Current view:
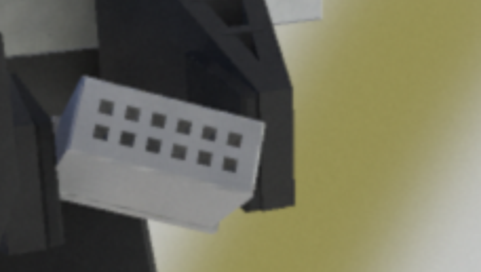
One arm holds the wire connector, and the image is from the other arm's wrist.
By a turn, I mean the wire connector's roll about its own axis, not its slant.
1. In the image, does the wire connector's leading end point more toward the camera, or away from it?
Toward
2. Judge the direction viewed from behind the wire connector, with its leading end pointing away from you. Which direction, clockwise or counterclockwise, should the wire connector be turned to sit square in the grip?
Clockwise
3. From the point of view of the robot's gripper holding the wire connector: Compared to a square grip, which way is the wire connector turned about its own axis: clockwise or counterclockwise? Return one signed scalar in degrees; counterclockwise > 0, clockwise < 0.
23
